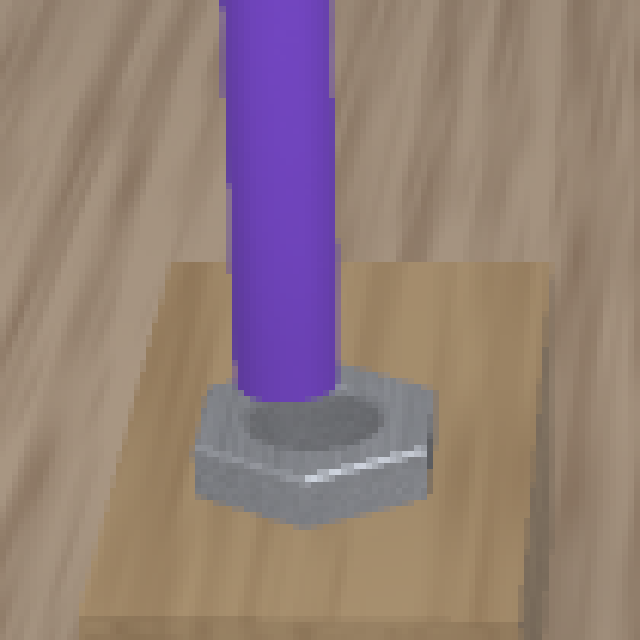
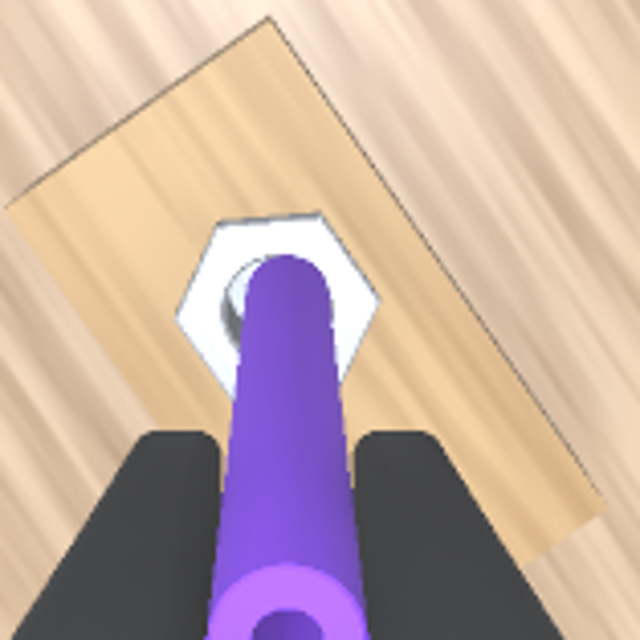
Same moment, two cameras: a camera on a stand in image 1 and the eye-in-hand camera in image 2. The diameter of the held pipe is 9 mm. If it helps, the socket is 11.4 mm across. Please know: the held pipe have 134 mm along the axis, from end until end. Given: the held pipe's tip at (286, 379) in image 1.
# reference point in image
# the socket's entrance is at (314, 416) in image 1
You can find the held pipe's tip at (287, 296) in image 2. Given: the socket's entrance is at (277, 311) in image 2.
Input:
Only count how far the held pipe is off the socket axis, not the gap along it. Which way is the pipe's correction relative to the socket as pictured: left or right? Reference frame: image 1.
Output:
Right
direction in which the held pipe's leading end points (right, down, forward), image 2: [0.00, -0.14, 0.99]
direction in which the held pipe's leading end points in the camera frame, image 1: [0.04, 0.87, 0.50]
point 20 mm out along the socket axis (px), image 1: (307, 203)
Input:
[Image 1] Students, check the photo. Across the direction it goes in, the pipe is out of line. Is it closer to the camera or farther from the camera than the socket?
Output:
Closer
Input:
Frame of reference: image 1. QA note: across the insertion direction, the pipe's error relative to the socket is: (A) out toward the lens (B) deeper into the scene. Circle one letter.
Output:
A
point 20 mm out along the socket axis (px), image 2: (277, 339)
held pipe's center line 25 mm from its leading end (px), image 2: (287, 333)
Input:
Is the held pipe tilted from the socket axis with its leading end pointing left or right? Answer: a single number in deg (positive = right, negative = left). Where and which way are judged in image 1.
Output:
-1
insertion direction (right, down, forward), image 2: [-0.01, -0.13, 0.99]
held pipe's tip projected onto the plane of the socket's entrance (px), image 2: (287, 291)
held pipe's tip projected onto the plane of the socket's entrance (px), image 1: (288, 422)
